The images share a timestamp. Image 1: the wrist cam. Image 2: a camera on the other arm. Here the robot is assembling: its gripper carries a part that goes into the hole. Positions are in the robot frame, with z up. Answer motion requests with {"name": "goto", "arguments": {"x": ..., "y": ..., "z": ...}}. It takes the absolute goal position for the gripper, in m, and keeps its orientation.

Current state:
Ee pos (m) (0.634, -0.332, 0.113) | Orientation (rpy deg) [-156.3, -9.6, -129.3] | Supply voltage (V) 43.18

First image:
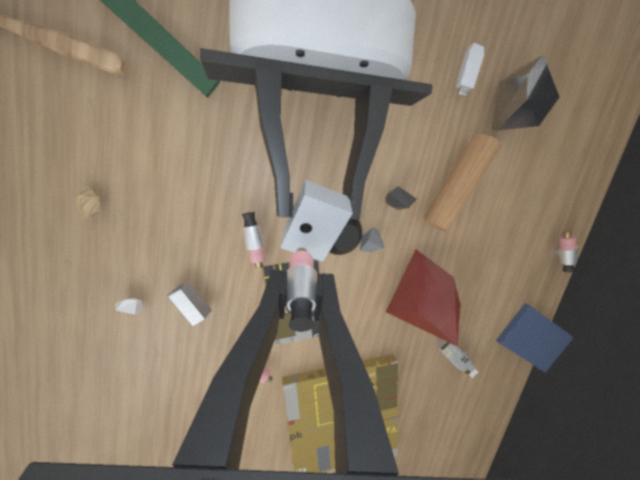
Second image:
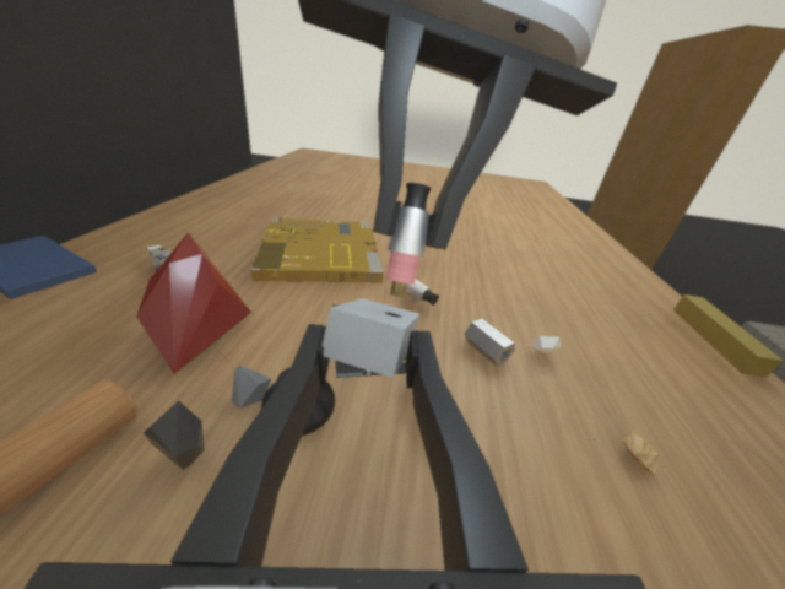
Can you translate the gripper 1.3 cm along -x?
{"name": "goto", "arguments": {"x": 0.621, "y": -0.332, "z": 0.113}}
